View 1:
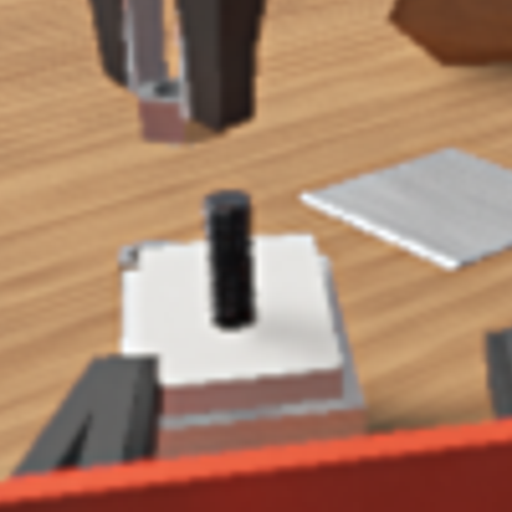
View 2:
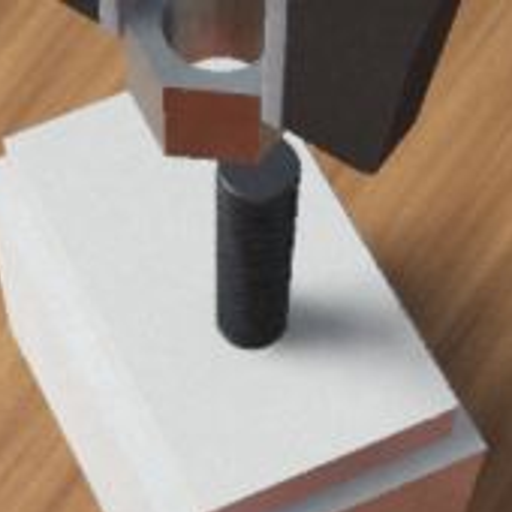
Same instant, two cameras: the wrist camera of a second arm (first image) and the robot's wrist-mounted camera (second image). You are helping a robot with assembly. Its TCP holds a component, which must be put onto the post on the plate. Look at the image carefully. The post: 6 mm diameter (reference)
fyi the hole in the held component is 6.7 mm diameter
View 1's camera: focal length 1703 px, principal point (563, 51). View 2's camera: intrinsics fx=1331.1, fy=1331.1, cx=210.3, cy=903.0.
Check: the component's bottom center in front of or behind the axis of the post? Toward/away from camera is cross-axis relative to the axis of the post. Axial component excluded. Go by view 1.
in front
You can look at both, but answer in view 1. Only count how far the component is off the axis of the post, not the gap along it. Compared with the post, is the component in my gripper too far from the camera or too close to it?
It's too close to the camera.
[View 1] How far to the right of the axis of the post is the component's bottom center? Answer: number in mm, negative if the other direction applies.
-4
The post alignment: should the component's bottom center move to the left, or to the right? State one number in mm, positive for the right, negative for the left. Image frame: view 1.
4
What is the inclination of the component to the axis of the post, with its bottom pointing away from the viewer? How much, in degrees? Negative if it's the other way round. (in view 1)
-2
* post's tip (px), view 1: (227, 197)
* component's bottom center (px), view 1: (184, 132)
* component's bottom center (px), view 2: (218, 101)
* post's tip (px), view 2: (258, 163)
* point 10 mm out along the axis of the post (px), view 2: (265, 35)
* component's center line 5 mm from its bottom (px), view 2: (220, 26)
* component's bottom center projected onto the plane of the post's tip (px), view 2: (217, 215)
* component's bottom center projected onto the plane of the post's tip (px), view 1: (189, 209)
